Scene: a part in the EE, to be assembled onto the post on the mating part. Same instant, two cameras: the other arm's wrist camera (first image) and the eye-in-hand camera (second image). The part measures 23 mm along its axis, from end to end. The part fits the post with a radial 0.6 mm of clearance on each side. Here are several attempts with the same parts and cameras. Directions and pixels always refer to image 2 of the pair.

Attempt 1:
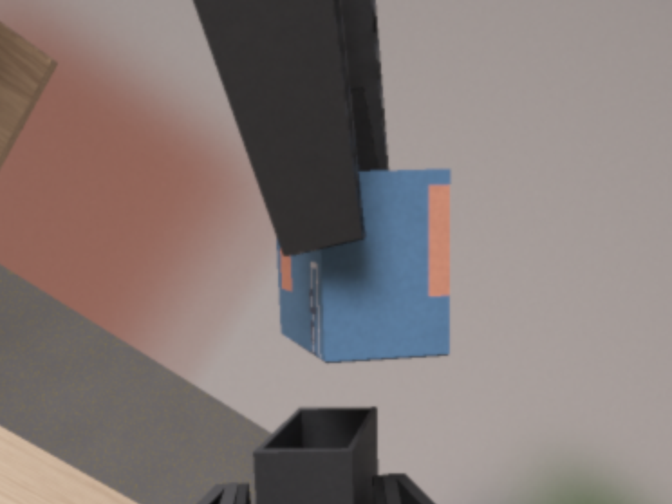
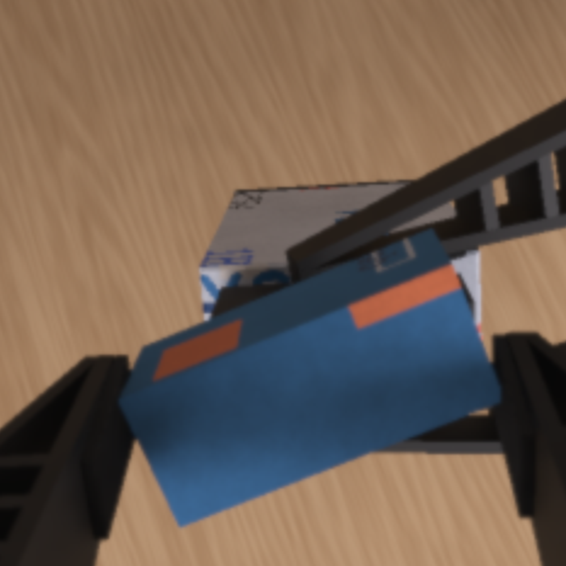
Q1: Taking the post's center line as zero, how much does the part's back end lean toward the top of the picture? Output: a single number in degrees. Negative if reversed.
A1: 0.0
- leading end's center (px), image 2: (310, 346)
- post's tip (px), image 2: (344, 356)

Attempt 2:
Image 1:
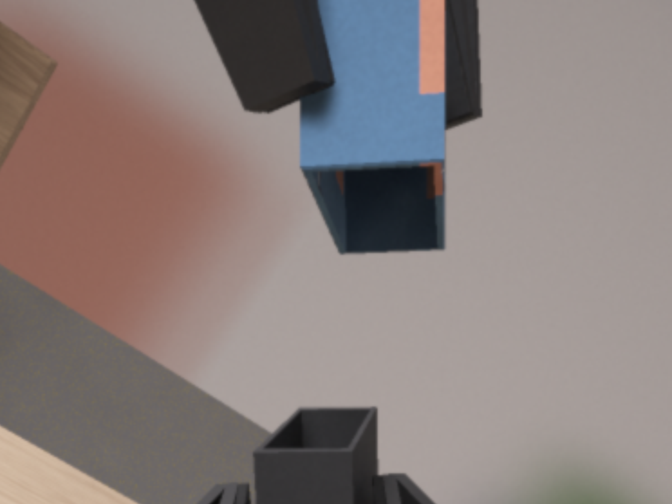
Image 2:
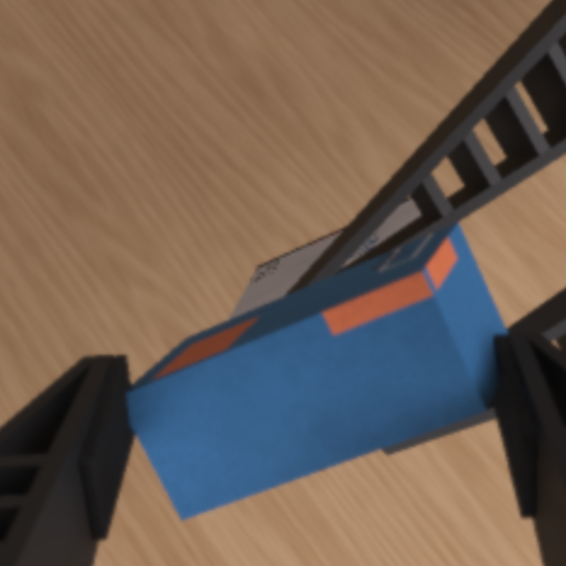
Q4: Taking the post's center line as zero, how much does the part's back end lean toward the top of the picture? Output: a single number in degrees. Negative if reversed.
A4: -6.4
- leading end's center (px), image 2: (344, 340)
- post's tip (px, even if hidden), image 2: (354, 368)

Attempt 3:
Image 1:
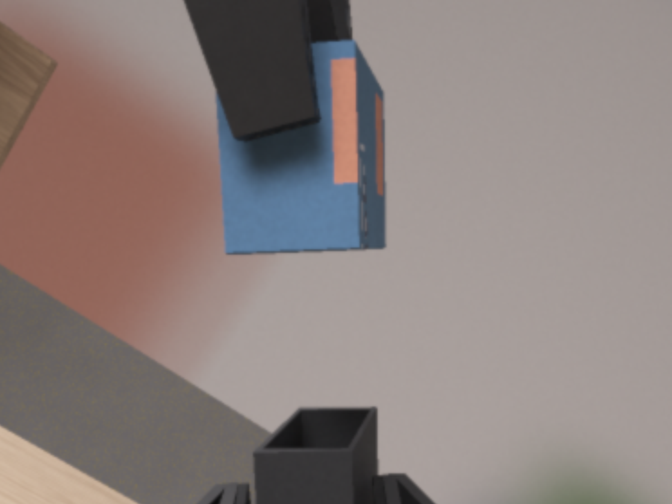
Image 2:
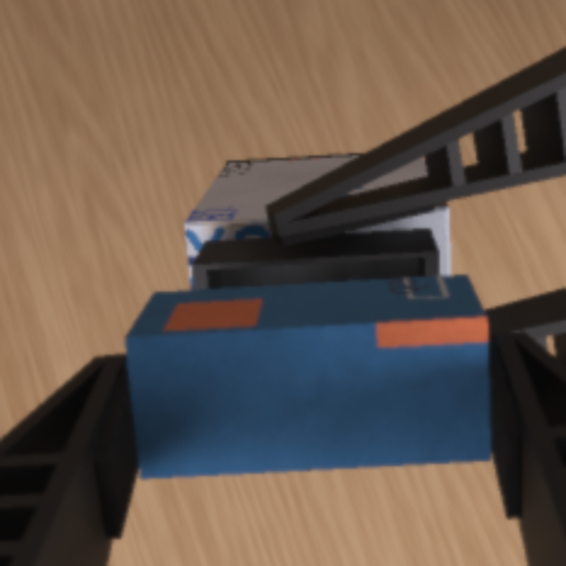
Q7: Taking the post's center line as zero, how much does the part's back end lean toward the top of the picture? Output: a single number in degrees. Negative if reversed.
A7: 0.0
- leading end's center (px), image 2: (314, 346)
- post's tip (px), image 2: (317, 302)

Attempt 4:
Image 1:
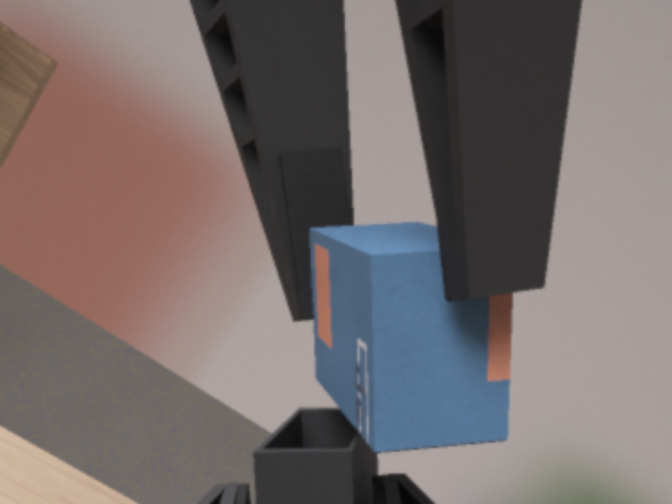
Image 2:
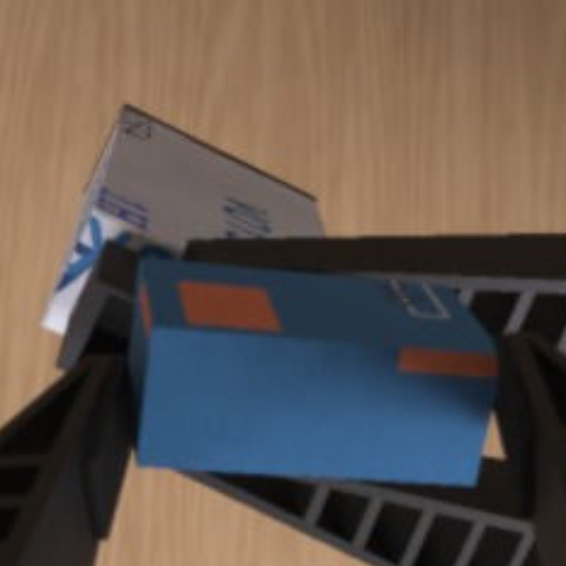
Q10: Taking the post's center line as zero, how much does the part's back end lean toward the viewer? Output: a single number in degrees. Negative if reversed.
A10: -2.6
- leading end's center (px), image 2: (289, 333)
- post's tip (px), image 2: (203, 381)

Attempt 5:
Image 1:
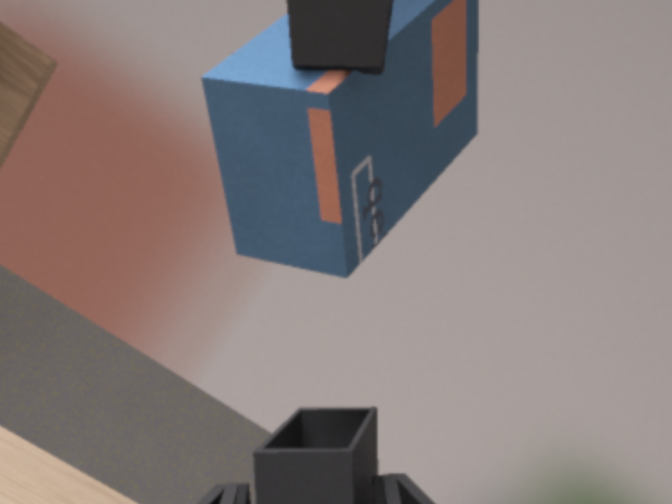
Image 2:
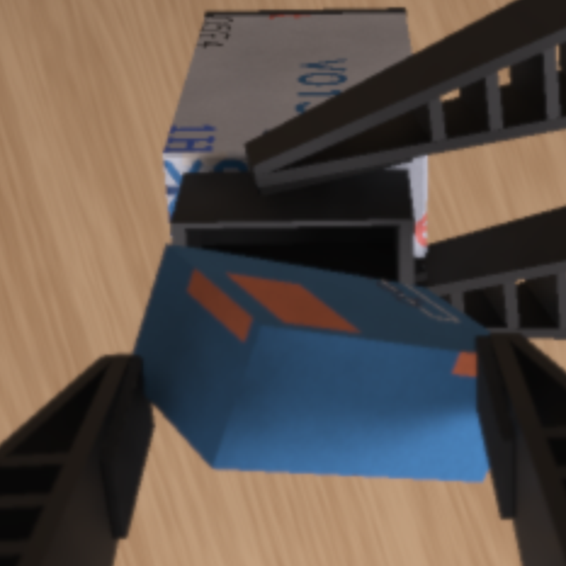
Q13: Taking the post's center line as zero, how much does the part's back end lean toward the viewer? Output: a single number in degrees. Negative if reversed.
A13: 2.9
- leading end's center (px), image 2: (283, 327)
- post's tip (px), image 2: (293, 262)

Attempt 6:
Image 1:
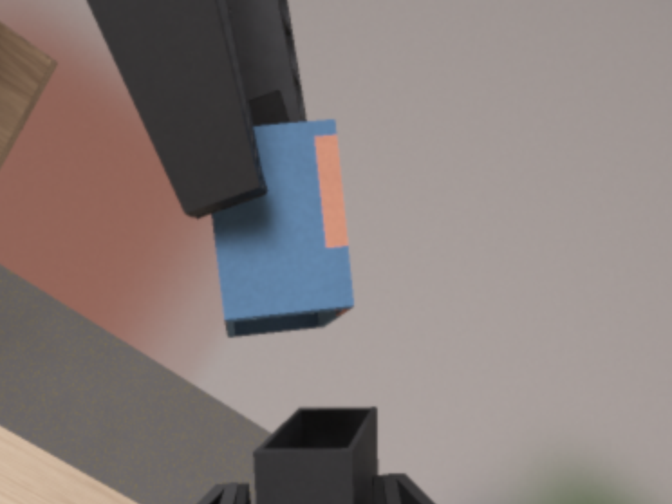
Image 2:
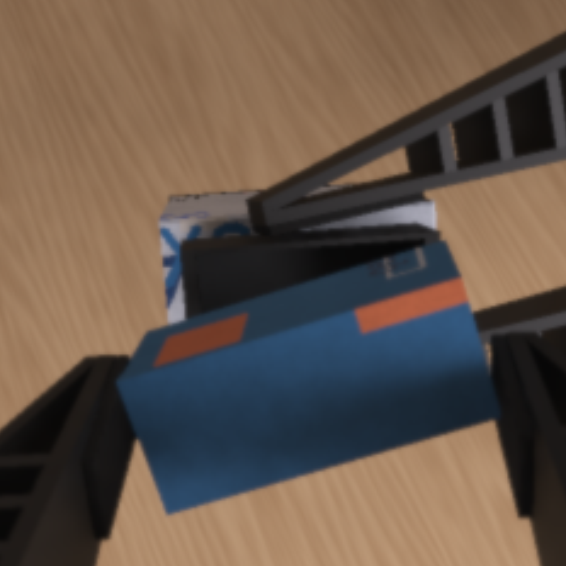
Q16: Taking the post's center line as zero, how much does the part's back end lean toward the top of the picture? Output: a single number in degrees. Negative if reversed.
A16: -5.8
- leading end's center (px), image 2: (314, 346)
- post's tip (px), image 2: (314, 288)
